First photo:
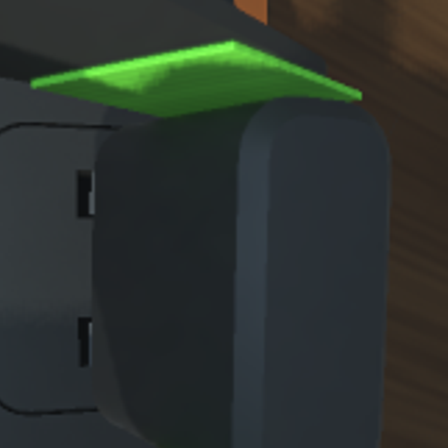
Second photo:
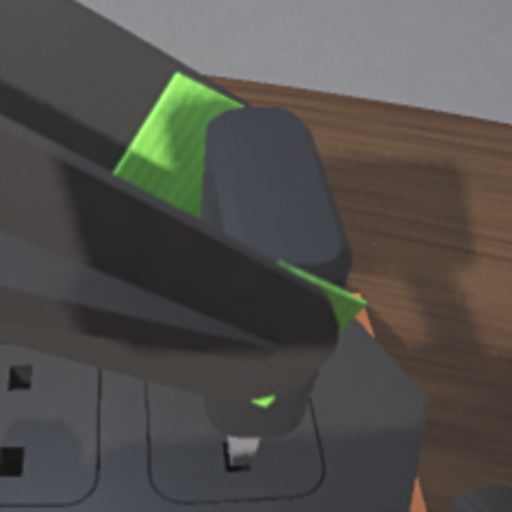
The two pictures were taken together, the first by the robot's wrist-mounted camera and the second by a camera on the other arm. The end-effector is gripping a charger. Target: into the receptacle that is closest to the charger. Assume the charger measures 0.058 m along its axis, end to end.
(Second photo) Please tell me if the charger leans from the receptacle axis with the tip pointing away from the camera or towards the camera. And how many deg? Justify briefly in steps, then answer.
Tip at x=234, y=404
50 mm back along its center line: x=269, y=219
If it were straight, that would be at x=257, y=200
The difference has a component of 16.2 px towards the camera
At about 3.89 px/mm, that's 16.2 / 3.89 = 4.2 mm
Its back end leans asin(4.2 / 50) = 5° that way, so its tip points away from the camera
=> 5° away

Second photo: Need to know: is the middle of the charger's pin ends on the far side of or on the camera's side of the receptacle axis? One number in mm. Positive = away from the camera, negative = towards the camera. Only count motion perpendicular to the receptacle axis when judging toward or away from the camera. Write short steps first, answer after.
The second photo: tip at x=234, y=404, receptacle at x=230, y=411
The first photo: tip at x=101, y=268, receptacle at x=92, y=267
Let g be the gap along the axis, d the offset away from the second photo's camera, and s the offset to the right in the second photo
s ≈ 0.4 mm
In the second photo it looks 1.5 mm out along the axis: 0.62 g + 0.78 d = 1.5
In the first photo it looks 0.3 mm across the axis (down is positive): -0.95 d + 0.3 s = 0.3
Solving: g = 2.7 mm, d = -0.2 mm
=> -0.2

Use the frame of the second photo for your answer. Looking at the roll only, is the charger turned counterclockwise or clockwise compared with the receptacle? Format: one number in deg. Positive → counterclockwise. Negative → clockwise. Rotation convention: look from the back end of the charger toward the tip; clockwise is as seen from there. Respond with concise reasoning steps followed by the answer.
Across its tip, its midline runs from x=224, y=404 to x=243, y=404
Matched to the receptacle, that would run from x=224, y=404 to x=243, y=404
So it's rolled about 0°
=> 0

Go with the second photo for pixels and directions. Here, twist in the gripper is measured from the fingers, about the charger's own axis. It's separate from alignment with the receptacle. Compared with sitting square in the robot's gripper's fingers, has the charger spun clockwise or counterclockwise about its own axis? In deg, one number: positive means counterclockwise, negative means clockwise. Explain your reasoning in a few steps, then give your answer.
Across its tip, its midline runs from x=224, y=404 to x=243, y=404
Square in the fingers, that would run from x=224, y=404 to x=243, y=404
So it's rolled about 0°
=> 0
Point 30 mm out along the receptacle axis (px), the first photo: x=174, y=259
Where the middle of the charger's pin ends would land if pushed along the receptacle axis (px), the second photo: x=233, y=412
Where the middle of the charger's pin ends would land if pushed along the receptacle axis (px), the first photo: x=95, y=269

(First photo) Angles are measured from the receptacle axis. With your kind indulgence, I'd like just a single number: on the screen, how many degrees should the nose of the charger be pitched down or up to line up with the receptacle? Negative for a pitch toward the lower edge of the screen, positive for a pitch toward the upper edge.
-5°

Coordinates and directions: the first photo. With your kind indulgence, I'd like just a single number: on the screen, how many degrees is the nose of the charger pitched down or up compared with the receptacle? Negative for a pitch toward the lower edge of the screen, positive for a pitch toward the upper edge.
+5°
